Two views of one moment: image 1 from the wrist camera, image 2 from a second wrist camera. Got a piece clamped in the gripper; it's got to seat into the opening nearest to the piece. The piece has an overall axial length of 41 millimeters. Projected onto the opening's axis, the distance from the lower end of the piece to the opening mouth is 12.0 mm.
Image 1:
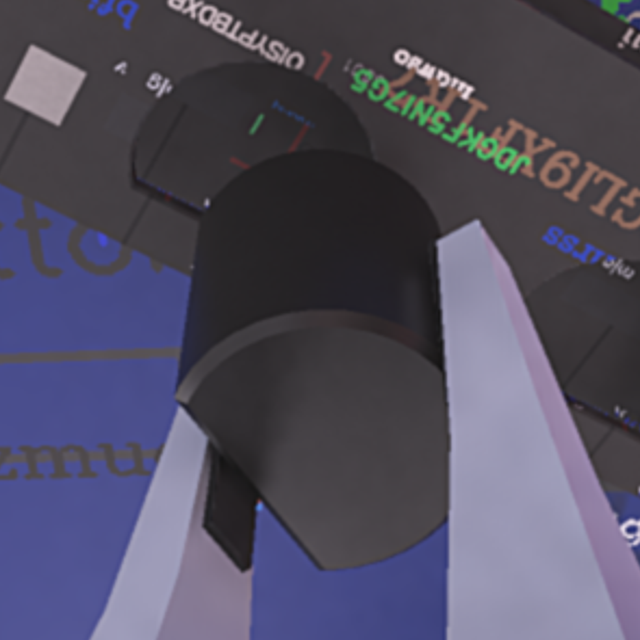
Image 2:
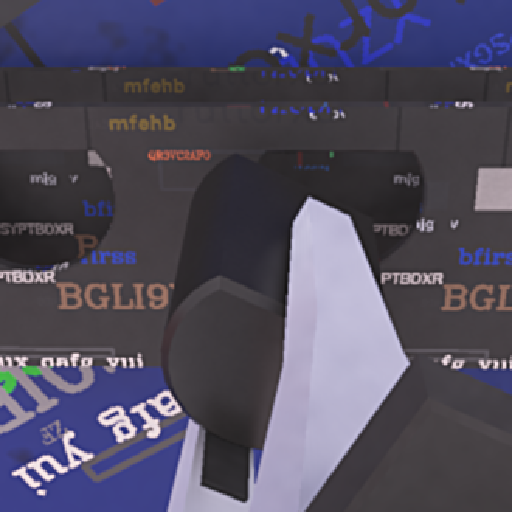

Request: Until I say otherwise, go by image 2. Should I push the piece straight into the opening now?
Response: No. Roll the piece 27° anticlockwise, as seen from its back end. Shift the piece 10.6 mm to the right and 1.8 mm further from the camera. Then push it straight in.

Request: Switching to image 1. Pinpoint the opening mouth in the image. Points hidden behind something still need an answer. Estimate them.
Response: (253, 176)

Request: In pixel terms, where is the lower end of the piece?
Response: (318, 260)

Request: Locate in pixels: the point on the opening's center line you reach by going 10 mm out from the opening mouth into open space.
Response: (248, 210)

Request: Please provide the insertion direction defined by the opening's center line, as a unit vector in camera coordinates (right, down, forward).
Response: [0.02, -0.45, 0.89]

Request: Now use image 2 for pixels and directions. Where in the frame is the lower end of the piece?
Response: (280, 224)

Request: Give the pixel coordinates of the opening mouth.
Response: (337, 198)

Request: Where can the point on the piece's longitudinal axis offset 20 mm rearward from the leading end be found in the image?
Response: (278, 286)

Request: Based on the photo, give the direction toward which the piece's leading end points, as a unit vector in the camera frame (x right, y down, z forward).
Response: [0.04, -0.48, 0.88]

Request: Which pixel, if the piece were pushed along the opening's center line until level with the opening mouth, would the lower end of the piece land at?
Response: (279, 194)

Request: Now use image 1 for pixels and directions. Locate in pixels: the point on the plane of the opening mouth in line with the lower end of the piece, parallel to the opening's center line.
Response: (319, 217)

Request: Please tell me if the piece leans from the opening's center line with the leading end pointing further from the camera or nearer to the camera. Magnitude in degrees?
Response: Further, 1°
